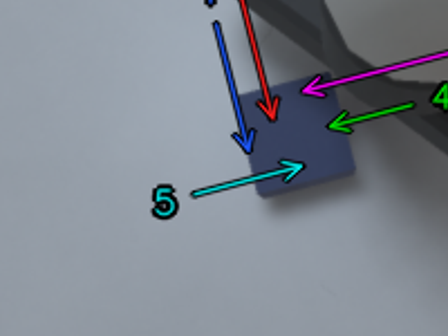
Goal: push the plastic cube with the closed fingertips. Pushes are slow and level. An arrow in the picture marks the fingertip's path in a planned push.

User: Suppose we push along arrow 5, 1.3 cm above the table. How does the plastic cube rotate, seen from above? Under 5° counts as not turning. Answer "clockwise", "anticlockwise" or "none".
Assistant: anticlockwise
